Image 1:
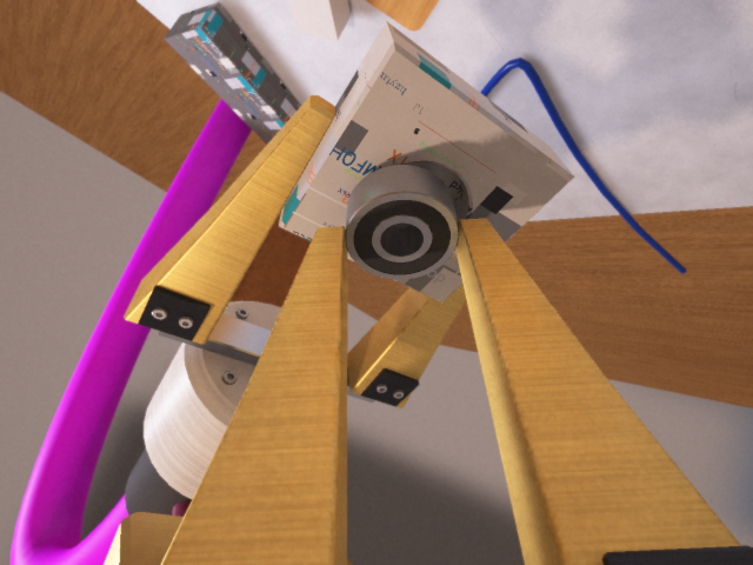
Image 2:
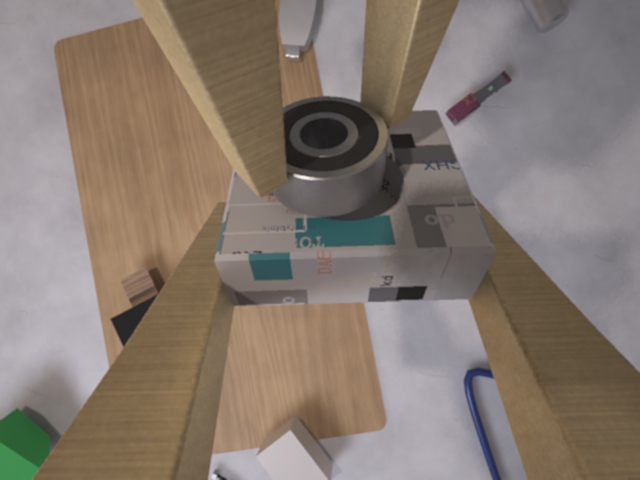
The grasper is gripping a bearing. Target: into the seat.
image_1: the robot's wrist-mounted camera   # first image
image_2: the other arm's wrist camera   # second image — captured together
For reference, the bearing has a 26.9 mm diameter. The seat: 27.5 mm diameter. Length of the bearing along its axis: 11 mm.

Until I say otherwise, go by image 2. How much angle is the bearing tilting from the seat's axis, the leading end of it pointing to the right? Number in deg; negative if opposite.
1
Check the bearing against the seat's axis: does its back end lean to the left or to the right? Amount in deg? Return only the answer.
Left, 1 degree
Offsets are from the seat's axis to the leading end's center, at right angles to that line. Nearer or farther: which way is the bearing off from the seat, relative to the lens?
Nearer
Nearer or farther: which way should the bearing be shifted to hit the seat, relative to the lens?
Farther
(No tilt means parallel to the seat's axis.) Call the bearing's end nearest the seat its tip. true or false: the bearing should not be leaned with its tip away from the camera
true
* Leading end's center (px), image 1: [399, 212]
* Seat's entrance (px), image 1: [417, 212]
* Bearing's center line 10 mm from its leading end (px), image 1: [401, 237]
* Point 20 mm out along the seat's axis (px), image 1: [429, 260]
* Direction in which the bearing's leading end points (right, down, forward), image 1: [0.00, -0.71, 0.70]
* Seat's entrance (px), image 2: [347, 176]
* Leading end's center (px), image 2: [325, 172]
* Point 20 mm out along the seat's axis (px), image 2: [350, 99]
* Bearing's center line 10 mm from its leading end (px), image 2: [323, 137]
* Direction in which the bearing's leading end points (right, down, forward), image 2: [0.05, 0.58, 0.81]
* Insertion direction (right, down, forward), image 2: [0.03, 0.64, 0.77]
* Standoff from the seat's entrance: 2.7 mm
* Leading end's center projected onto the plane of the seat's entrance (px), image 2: [325, 180]
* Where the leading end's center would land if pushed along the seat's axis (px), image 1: [398, 206]
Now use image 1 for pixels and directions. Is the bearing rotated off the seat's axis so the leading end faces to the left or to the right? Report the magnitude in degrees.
Right, 4 degrees
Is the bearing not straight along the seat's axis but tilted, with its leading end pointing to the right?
Yes
